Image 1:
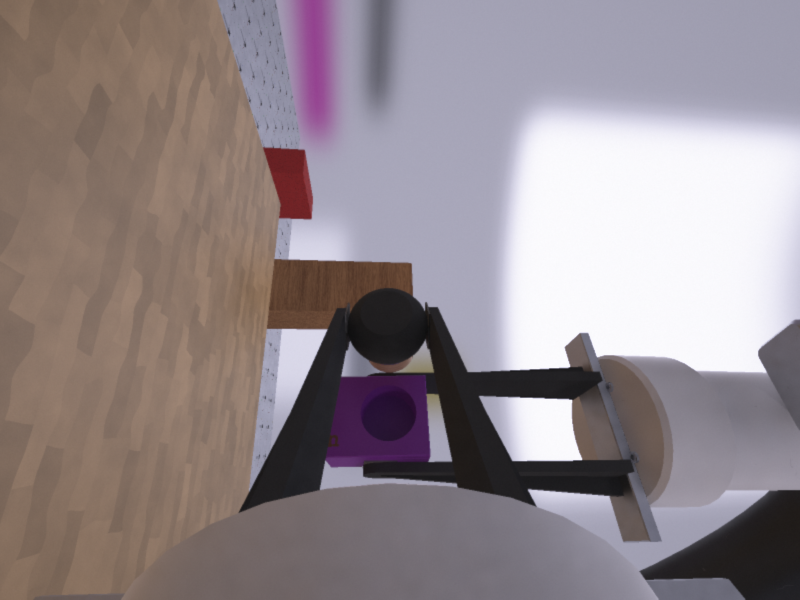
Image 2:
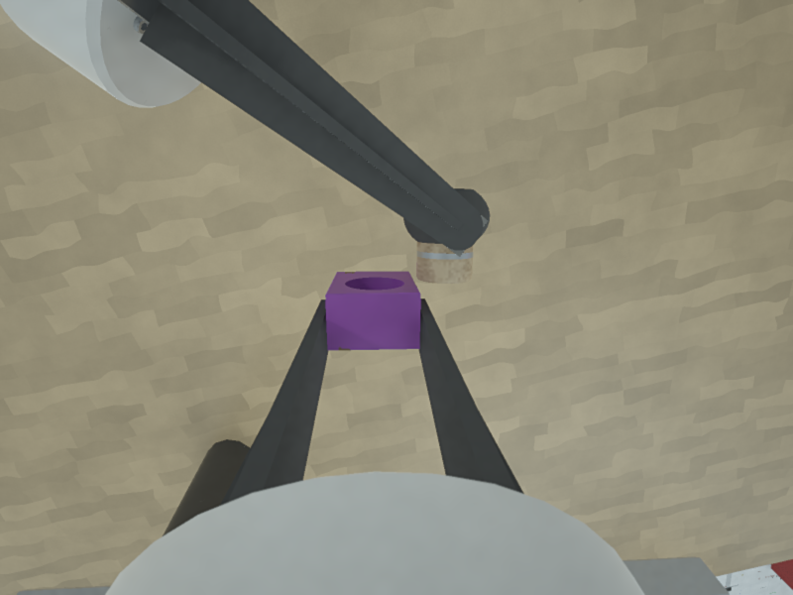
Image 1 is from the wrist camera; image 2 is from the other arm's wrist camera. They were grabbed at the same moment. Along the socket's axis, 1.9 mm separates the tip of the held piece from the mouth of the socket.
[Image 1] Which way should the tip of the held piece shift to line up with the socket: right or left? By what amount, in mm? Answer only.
Left, 1.9 mm

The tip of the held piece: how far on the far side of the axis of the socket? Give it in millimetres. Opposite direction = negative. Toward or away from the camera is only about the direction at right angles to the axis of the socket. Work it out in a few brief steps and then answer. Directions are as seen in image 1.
Image 1: tip at (390, 351), socket at (388, 412)
Image 2: tip at (443, 278), socket at (374, 283)
Let g be the gap along the axis, d the offset away from image 1's camera, and s the offset to the right in image 1
s ≈ 1.9 mm
In image 1 it looks 28.3 mm out along the axis: 0.29 g + 0.96 d - 0.02 s = 28.3
In image 2 it looks 1.6 mm out along the axis: 0.98 g + 0.01 d - 0.21 s = 1.6
Solving: g = 1.7 mm, d = 29.0 mm
Answer: +29.0

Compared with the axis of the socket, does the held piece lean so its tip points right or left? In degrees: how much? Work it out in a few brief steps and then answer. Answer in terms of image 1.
Tip at (390, 351)
30 mm back along its center line: (387, 319)
If it were straight, that would be at (389, 320)
The difference has a component of 2.0 px left
At about 2.36 px/mm, that's 2.0 / 2.36 = 0.8 mm
Its back end leans asin(0.8 / 30) = 2° that way, so its tip points right
Answer: Right, 2 deg
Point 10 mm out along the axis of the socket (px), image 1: (388, 404)
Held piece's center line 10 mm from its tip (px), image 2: (444, 255)
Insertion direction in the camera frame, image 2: [0.00, 0.97, 0.24]
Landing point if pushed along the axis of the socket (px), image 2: (443, 283)
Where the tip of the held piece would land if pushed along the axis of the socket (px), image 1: (390, 352)
